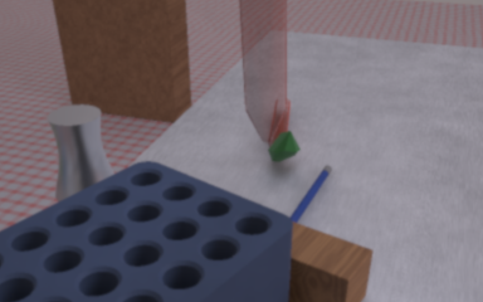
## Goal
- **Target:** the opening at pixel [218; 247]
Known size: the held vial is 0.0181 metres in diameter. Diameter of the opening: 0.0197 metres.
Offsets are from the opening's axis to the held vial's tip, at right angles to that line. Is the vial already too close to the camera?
Yes
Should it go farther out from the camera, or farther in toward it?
Farther out from the camera, 10.6 mm.
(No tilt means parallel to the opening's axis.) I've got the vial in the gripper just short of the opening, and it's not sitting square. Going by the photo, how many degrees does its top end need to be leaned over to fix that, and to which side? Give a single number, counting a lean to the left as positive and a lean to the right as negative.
-3°
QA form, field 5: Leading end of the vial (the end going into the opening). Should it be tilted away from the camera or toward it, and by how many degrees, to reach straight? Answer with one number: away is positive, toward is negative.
-6°
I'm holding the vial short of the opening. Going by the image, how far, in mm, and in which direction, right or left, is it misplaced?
24.0 mm, right
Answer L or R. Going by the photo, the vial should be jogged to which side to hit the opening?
L
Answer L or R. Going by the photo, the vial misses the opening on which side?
R
